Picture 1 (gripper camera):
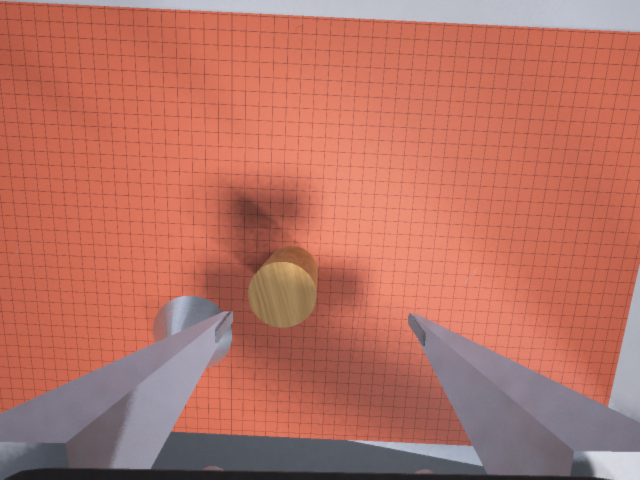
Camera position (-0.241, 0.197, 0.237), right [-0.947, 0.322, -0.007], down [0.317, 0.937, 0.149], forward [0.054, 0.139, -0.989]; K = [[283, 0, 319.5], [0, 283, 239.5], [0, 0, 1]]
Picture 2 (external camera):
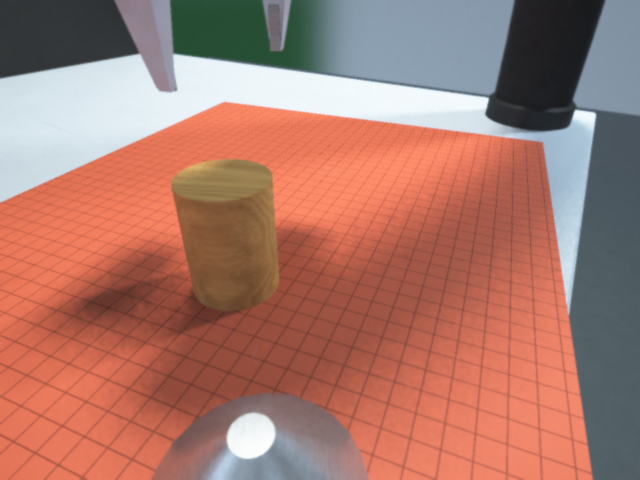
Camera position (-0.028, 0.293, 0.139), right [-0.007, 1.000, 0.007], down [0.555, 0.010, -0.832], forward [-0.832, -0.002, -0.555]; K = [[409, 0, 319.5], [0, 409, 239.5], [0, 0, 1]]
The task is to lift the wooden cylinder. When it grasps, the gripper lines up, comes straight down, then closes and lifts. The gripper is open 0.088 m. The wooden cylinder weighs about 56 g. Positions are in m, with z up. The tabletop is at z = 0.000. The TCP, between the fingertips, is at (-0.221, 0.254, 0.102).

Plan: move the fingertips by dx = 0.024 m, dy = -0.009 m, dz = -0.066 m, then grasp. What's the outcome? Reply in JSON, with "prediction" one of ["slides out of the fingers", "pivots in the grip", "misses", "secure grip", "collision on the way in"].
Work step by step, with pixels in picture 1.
Open fingertips: (225, 277) and (345, 279)
Their height above the table: 0.036 m
Way in: clear.
The fingers overlap it by 0.024 m from their tips.
Width at the pads: 0.044 m
Once gripped, the pads press on it about 5° from head-on.
Weight: about 56 g
Center of mass: (287, 281), 0.004 m horizontally from the middle of where it's gripped
The pads can hold that.
Answer: {"prediction": "secure grip"}

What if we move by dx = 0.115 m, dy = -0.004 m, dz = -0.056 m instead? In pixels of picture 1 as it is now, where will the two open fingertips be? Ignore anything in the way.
(106, 326) and (228, 328)

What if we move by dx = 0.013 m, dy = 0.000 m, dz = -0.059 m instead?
(241, 287) and (364, 289)

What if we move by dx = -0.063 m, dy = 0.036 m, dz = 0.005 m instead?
(375, 347) and (555, 349)

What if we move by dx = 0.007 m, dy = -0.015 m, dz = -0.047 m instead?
(236, 269) and (369, 271)

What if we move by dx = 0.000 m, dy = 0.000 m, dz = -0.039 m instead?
(252, 291) and (389, 293)

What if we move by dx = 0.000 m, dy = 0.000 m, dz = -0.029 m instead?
(247, 296) and (393, 298)

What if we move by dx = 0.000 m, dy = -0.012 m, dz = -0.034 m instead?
(243, 275) and (386, 277)

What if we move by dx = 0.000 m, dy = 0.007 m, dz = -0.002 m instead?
(239, 325) and (410, 328)
